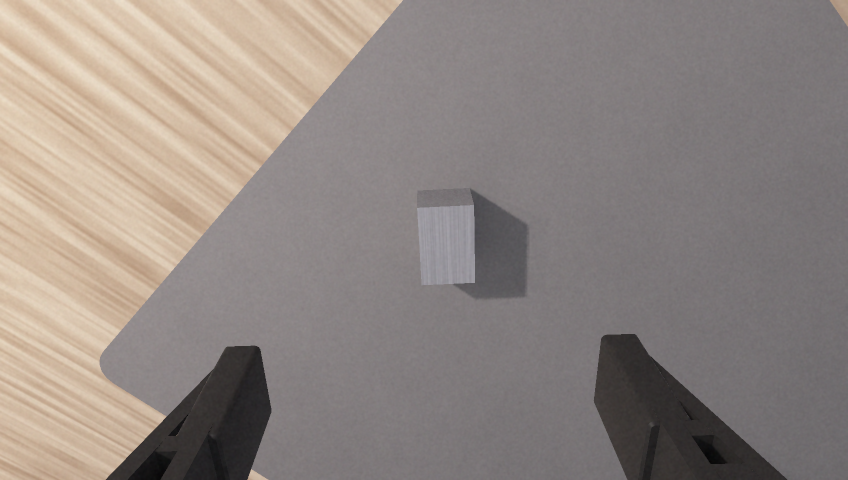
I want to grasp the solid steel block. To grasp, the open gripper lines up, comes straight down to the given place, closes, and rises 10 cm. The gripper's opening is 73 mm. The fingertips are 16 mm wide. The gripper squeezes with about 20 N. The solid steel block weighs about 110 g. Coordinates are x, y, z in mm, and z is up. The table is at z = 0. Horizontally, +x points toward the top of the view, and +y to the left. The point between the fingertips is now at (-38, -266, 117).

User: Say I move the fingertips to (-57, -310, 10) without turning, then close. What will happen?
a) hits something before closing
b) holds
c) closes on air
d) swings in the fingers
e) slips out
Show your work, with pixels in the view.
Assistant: Open fingertips: (443, 251) and (620, 245)
Their height above the table: 10 mm
Way in: a finger hits the solid steel block at (441, 241).
Answer: a

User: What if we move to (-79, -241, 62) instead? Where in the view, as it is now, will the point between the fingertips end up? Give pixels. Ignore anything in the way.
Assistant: (355, 370)
